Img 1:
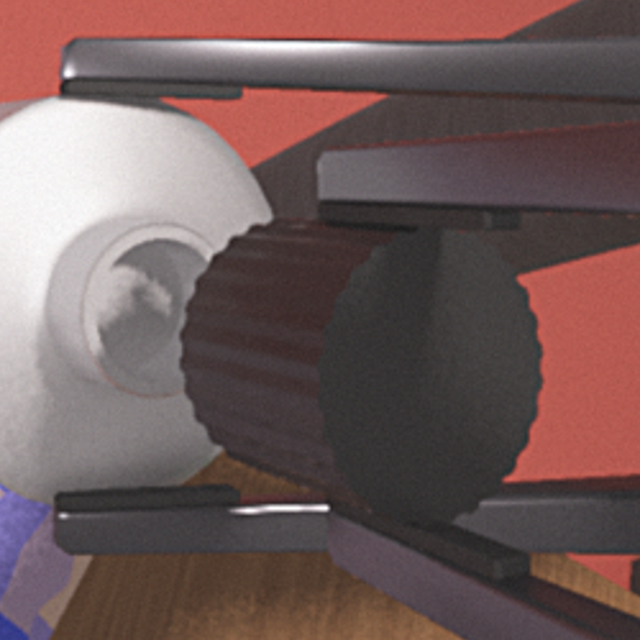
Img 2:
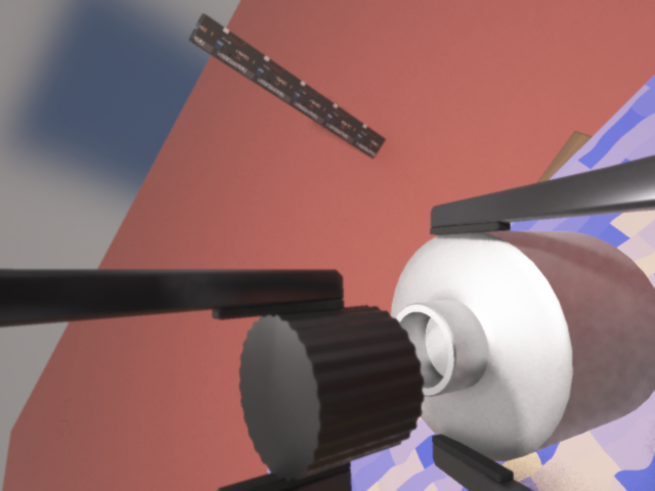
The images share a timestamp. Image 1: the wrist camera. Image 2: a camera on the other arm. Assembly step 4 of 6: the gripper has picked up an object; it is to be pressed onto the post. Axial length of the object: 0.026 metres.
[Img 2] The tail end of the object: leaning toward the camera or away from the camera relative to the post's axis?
toward
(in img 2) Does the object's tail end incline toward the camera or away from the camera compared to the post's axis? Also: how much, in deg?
toward, 3°
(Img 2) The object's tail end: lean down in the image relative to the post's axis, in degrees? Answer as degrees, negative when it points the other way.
1
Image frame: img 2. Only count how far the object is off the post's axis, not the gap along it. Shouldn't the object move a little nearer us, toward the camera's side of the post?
No
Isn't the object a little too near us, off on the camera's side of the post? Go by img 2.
Yes
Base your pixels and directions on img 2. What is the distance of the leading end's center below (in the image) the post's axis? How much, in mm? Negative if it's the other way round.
3.9
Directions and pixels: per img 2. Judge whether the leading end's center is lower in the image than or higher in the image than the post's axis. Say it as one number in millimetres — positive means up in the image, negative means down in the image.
-3.9
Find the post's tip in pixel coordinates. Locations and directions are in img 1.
[160, 310]
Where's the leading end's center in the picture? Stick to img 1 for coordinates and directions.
[286, 343]
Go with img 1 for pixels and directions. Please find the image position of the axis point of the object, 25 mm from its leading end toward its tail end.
[427, 372]
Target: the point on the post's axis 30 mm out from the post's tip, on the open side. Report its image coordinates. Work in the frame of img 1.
[279, 337]
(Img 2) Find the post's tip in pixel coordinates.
[419, 349]
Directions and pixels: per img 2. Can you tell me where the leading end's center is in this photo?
[372, 374]
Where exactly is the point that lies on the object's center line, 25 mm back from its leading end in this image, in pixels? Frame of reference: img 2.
[279, 393]
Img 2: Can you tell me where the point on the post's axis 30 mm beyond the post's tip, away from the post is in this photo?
[325, 365]
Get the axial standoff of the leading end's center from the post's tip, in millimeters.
21.4 mm
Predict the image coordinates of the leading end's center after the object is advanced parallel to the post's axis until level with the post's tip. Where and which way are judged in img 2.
[438, 361]
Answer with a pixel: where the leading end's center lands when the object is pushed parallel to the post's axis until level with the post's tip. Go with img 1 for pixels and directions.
[201, 323]
